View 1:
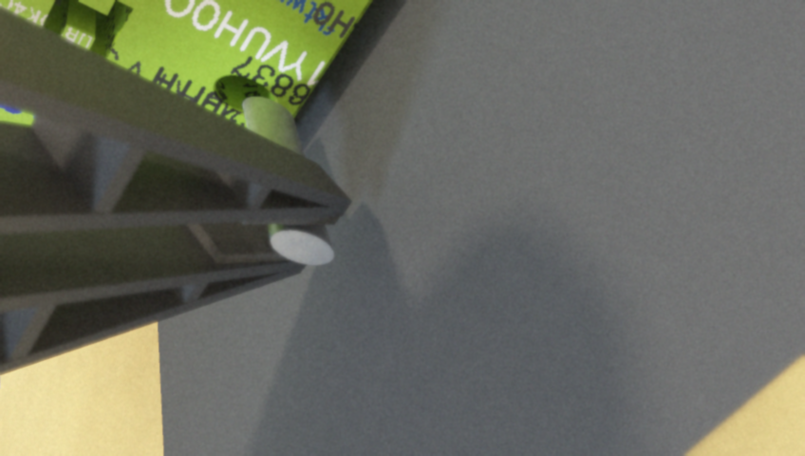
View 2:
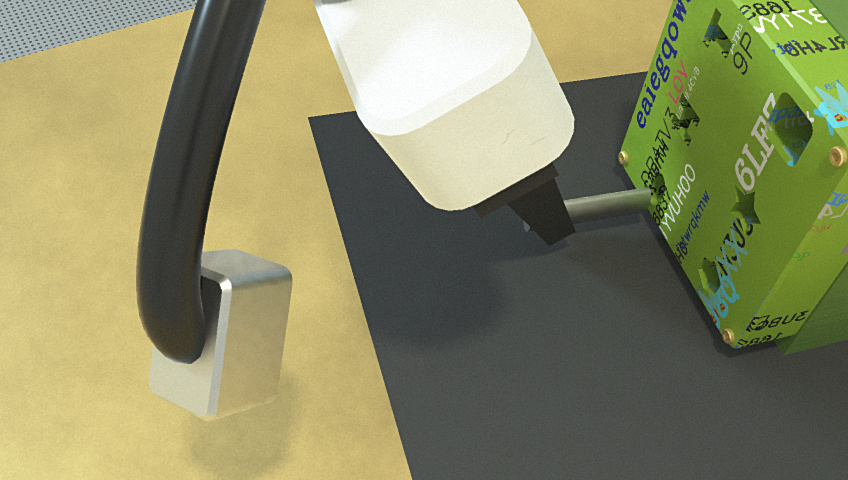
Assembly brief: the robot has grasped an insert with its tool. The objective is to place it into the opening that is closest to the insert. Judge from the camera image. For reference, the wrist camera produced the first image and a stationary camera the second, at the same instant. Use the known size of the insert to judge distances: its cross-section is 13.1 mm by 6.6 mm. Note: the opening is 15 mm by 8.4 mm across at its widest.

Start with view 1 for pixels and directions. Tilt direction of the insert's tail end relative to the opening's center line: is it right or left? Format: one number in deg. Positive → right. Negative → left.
-2

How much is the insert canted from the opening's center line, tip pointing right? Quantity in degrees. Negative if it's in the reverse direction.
+2

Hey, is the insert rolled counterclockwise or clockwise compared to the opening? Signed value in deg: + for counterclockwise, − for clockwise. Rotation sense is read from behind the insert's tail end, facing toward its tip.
0

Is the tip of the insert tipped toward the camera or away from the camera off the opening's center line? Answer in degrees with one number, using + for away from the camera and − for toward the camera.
-1

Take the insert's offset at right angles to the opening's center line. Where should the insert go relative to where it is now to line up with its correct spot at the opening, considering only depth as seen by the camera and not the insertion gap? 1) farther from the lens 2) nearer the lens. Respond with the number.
2
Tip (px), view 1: (268, 113)
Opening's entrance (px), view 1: (246, 96)
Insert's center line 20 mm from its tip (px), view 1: (280, 160)
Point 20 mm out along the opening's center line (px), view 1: (258, 141)
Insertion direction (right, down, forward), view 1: [-0.28, -0.60, 0.75]
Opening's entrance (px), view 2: (656, 189)
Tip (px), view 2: (645, 200)
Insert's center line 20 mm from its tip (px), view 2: (598, 207)
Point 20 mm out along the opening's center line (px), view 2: (609, 198)
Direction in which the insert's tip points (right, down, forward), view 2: [0.96, -0.15, 0.24]
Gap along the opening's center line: 3 mm
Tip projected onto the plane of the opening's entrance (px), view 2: (653, 198)
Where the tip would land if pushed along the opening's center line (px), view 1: (266, 106)

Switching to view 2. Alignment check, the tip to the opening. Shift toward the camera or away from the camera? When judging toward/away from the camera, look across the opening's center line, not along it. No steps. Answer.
Toward

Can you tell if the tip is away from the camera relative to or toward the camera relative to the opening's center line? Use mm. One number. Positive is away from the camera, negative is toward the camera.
+4
